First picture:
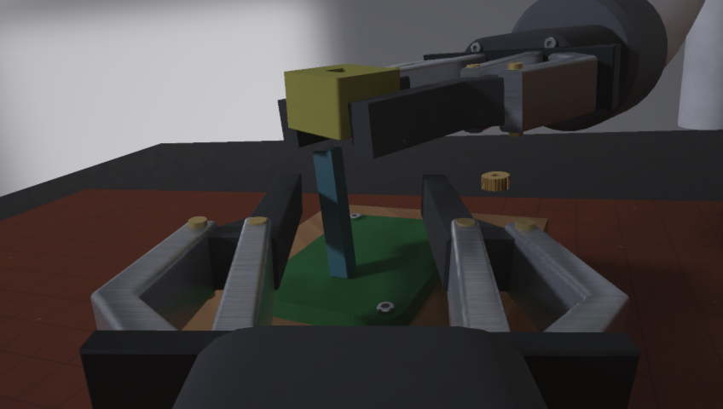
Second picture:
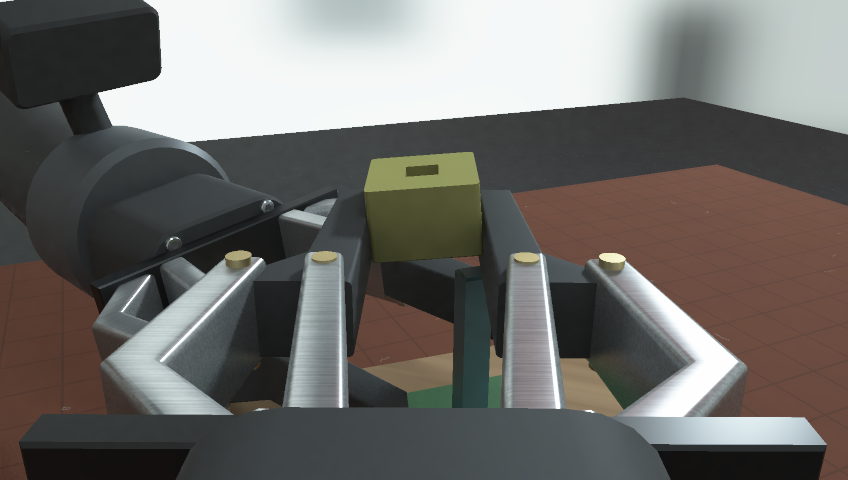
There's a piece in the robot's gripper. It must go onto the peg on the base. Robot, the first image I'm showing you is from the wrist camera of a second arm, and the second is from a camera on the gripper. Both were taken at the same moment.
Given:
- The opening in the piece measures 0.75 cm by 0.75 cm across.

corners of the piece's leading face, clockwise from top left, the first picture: (286, 128), (347, 115), (401, 125), (340, 141)
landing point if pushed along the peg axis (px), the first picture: (347, 152)
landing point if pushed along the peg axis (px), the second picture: (427, 269)
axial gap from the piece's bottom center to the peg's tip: 8.0 mm
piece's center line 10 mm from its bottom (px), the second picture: (424, 198)
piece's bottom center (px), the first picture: (344, 126)
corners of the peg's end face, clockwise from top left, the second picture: (458, 268), (480, 265), (489, 274), (467, 277)
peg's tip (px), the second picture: (473, 271)
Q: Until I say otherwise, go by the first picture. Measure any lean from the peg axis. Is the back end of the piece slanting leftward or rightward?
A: It slants rightward.
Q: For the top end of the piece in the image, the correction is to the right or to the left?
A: left
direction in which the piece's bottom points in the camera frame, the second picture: [0.08, 0.92, 0.38]
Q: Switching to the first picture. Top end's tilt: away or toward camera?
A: toward
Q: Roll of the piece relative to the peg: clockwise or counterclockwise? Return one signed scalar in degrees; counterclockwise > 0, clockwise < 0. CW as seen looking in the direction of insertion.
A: -19
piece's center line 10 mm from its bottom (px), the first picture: (342, 93)
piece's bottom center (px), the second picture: (427, 238)
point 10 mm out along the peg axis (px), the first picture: (323, 117)
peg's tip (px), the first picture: (327, 148)
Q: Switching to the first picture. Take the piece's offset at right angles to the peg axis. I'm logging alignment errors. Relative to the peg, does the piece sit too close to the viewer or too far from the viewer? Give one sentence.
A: It sits too close to the viewer.
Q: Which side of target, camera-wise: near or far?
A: Near.
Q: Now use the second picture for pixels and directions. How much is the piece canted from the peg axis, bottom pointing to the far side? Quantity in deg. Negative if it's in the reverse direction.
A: 2
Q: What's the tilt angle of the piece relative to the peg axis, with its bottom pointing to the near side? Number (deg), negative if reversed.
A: -2
